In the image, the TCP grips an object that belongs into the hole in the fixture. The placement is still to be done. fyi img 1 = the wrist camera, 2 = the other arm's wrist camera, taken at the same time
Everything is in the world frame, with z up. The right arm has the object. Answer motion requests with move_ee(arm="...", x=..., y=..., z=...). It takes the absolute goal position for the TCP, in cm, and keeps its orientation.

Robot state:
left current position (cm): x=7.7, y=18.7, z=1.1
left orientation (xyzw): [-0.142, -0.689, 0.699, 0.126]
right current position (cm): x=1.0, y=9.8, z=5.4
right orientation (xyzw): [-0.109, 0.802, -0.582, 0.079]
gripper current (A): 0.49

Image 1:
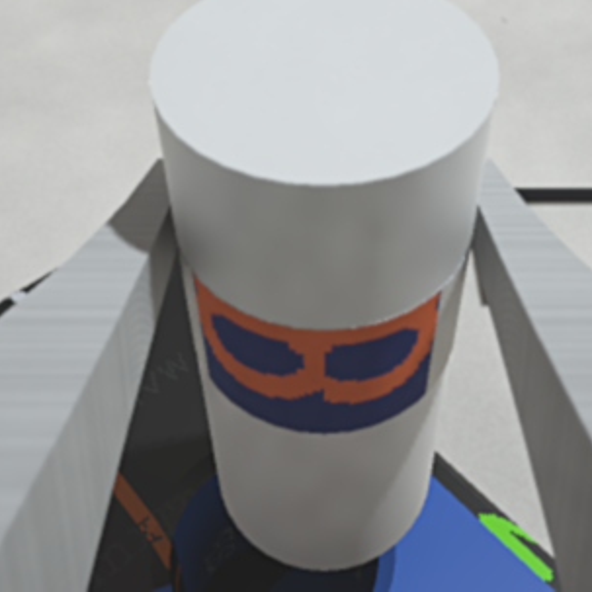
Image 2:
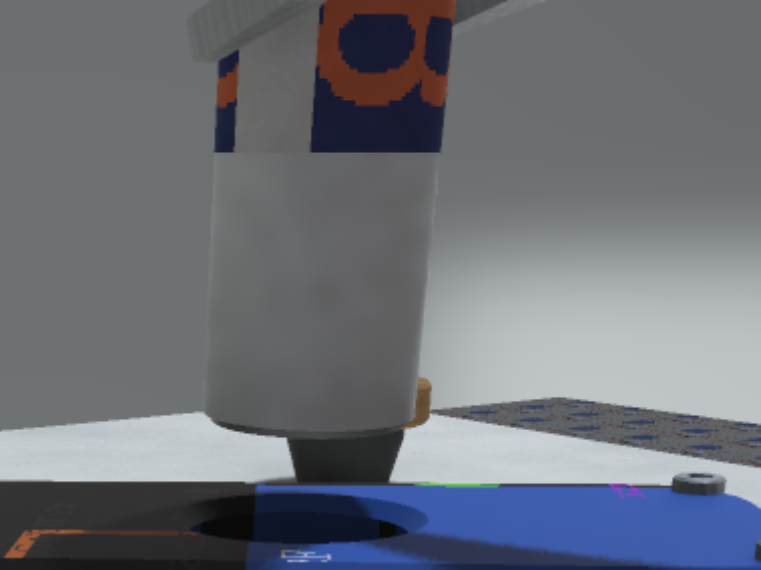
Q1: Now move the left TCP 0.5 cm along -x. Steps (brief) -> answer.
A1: Now at x=7.7, y=18.7, z=1.1
Move by x=-0.5, y=0.0, z=0.0
x: 7.7 - 0.5 = 7.2
y: 18.7 + 0.0 = 18.7
z: 1.1 + 0.0 = 1.1
=> move_ee(arm="left", x=7.2, y=18.7, z=1.1)
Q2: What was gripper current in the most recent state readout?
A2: 0.49 A
